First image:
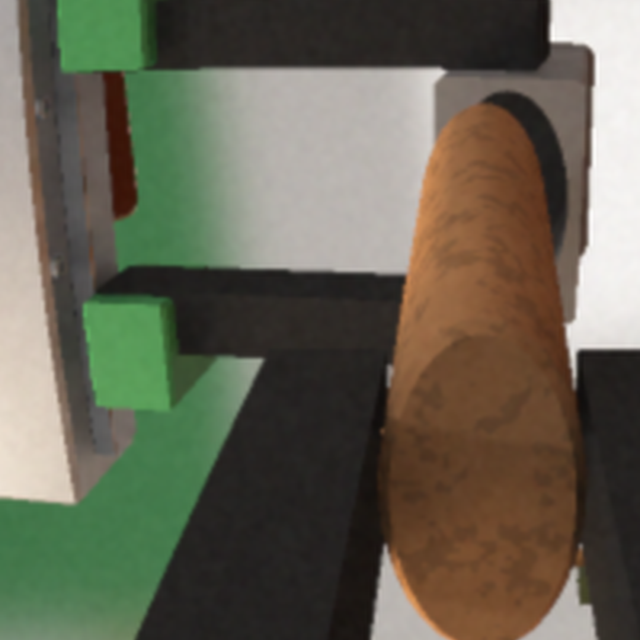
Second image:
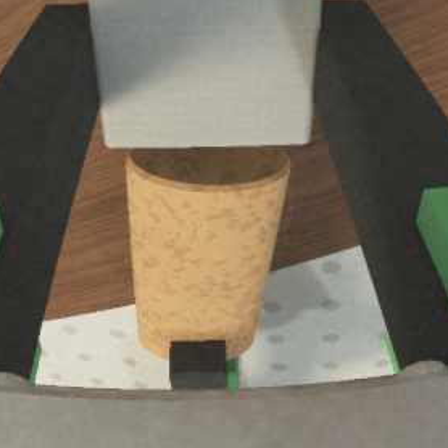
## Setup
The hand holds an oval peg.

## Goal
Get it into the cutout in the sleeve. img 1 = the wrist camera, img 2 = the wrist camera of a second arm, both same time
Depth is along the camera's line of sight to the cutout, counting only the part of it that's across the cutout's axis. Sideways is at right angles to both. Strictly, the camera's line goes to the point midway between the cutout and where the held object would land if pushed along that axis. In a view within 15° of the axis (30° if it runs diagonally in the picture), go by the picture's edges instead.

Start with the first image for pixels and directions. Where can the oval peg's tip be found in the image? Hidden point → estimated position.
(482, 217)
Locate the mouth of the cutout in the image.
(506, 203)
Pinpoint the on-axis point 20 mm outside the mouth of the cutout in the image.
(496, 233)
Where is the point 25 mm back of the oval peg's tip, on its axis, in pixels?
(482, 269)
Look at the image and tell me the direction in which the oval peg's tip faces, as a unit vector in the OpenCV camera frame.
[-0.07, -0.48, 0.88]
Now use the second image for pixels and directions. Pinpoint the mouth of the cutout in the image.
(206, 113)
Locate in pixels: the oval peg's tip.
(208, 157)
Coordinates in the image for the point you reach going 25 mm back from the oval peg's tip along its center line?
(204, 222)
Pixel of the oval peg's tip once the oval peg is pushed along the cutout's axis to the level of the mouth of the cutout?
(208, 120)
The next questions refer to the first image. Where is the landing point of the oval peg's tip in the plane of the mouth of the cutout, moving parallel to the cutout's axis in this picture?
(488, 201)
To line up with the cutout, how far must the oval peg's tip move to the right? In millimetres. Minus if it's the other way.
3.2
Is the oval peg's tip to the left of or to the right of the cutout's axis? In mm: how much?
3.2 mm left
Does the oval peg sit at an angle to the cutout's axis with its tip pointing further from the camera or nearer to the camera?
nearer
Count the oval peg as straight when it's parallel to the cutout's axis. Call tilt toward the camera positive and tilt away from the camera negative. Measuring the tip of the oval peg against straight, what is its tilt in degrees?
+2°
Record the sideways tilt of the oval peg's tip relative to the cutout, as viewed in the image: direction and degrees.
Left, 7°
